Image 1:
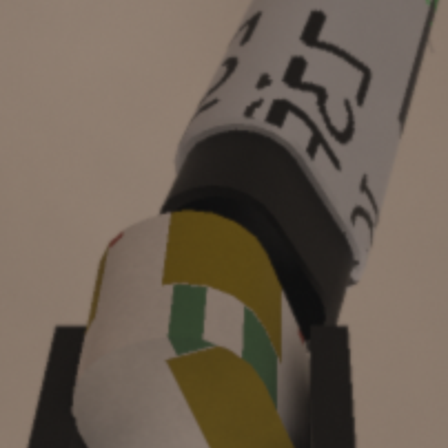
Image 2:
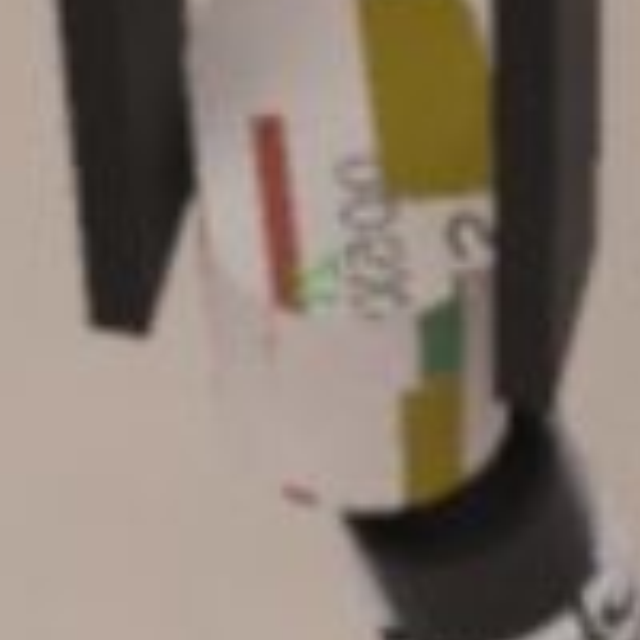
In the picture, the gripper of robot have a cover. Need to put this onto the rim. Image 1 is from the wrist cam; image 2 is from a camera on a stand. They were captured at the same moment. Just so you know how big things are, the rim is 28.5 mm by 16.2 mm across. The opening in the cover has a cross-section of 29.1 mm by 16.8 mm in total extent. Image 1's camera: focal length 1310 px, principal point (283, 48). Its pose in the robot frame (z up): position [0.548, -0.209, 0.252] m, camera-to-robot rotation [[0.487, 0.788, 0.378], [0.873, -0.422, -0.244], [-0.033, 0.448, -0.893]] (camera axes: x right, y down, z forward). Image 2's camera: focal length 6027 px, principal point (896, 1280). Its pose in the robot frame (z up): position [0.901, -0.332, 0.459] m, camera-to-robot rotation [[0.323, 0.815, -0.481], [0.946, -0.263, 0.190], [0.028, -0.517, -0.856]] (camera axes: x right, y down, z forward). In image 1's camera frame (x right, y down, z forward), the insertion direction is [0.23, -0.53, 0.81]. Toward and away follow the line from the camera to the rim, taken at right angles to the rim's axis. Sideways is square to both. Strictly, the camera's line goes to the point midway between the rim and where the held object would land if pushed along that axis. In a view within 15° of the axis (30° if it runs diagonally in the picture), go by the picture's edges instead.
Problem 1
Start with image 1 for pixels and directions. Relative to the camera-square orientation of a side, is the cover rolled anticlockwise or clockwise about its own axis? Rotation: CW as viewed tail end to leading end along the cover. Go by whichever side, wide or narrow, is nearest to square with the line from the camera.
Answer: Anticlockwise

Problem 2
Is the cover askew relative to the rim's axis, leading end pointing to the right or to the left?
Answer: Left

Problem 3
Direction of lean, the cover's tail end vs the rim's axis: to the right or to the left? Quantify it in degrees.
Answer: Right, 11°

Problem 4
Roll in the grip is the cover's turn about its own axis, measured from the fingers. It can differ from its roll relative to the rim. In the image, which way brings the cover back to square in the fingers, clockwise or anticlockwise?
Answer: clockwise

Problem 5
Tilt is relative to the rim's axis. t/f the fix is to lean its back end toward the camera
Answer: false

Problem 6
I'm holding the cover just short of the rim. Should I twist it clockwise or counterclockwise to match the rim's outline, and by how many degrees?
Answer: Counterclockwise, 11 degrees.

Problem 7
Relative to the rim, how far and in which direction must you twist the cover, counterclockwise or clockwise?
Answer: Twist it 11° counterclockwise.
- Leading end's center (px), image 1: (205, 319)
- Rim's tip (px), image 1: (247, 274)
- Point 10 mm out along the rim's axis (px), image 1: (225, 331)
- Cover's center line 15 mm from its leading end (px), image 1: (198, 410)
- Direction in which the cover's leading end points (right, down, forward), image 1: [0.00, -0.48, 0.88]
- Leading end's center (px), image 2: (353, 326)
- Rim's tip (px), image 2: (421, 406)
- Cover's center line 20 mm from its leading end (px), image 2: (346, 143)
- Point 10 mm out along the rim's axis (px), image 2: (384, 326)
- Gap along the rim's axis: 9.2 mm
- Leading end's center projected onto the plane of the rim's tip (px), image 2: (387, 400)
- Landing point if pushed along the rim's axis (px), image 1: (226, 268)

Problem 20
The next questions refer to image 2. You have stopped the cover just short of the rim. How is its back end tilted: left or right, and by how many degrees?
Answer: Right, 14°

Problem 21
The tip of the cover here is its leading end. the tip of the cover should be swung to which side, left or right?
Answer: right
